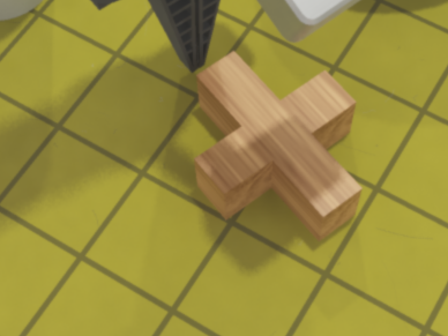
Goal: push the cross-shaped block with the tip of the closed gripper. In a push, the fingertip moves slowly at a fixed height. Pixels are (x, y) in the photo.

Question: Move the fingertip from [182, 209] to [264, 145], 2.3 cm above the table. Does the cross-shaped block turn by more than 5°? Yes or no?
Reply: No
